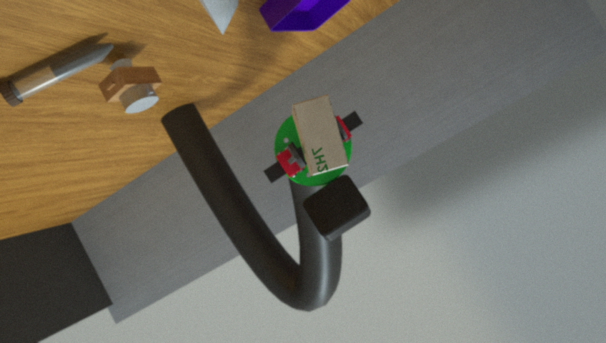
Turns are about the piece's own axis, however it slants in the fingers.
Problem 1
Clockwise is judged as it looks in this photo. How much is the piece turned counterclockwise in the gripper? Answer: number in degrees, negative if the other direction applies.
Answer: -17
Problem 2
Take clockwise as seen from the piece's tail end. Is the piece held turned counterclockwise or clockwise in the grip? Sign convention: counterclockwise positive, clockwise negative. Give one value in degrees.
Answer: 17
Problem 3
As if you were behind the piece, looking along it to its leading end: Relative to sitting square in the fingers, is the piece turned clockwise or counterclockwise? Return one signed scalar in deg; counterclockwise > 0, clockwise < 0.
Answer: 17
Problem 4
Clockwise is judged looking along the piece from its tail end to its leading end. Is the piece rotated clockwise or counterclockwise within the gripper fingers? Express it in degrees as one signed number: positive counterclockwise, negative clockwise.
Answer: 17
